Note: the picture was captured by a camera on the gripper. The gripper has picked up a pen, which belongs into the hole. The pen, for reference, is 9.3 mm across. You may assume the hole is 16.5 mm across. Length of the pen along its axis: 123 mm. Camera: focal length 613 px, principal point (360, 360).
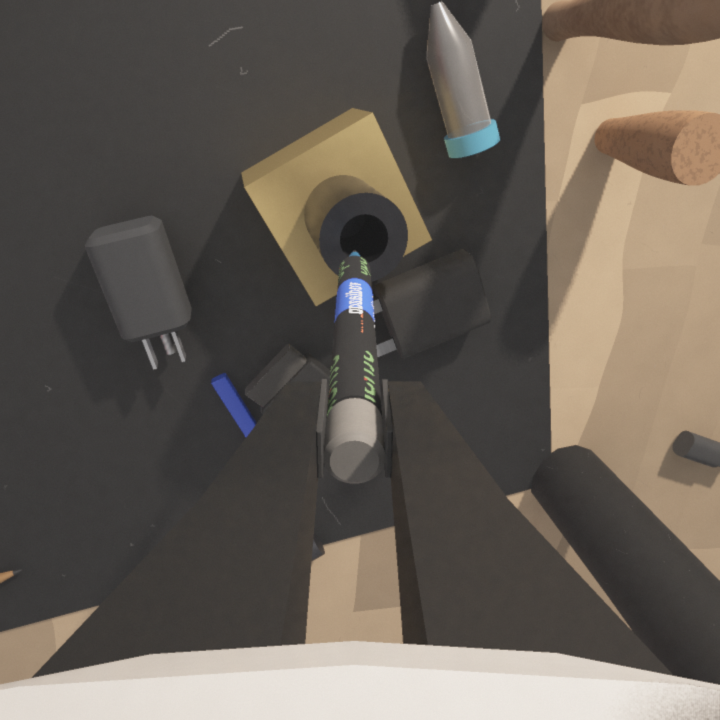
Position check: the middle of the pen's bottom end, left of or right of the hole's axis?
Left
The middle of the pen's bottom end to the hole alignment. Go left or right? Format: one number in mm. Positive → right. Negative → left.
3.9
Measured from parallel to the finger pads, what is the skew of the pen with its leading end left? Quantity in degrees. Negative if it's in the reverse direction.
0
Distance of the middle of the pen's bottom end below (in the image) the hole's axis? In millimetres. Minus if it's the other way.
3.2
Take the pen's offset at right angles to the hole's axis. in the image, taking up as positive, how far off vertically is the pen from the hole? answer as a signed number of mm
-3.2 mm
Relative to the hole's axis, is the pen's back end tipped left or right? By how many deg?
Left, 11 degrees
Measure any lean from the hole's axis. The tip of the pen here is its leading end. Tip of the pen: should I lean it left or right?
Left.
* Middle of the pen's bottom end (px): (354, 251)
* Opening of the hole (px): (364, 239)
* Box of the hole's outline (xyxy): [340, 214, 388, 263]
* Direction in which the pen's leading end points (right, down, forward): [-0.01, -0.41, 0.91]
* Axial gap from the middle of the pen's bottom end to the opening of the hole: 3.3 mm
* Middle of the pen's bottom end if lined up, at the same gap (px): (366, 241)
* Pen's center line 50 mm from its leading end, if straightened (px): (392, 300)
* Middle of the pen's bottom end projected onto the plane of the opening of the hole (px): (352, 249)
